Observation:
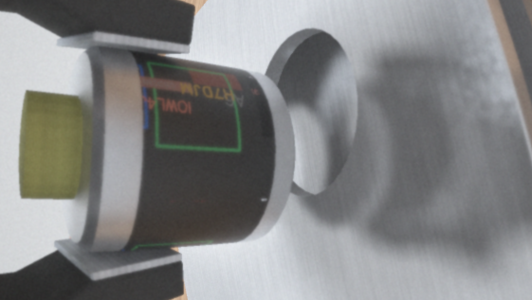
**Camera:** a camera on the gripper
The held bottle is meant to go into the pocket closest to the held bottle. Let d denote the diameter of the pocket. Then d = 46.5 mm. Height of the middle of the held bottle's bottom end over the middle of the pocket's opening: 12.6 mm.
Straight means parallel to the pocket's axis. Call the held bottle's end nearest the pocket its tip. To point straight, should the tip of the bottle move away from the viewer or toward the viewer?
toward
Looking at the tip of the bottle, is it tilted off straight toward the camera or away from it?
Away
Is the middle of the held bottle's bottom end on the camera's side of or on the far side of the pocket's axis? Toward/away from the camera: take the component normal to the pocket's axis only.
far side
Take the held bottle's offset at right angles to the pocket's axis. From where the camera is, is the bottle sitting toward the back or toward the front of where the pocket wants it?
back
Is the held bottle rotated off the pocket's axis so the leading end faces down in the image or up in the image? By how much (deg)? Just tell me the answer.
down, 2.8 degrees
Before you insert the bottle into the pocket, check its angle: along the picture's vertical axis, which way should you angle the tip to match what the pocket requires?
Up
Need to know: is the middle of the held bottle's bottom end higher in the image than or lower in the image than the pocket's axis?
lower
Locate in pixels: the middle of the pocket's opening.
(300, 111)
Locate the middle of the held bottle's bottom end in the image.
(248, 156)
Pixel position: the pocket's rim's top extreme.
(303, 29)
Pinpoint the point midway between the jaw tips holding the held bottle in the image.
(156, 149)
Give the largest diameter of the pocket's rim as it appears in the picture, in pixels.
168 px
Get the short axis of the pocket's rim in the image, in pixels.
99 px
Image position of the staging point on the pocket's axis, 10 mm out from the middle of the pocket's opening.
(269, 110)
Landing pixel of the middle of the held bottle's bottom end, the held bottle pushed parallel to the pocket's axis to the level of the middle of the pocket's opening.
(287, 155)
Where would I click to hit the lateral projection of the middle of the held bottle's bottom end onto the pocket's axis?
(261, 109)
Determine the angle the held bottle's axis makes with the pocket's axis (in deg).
3.9 degrees
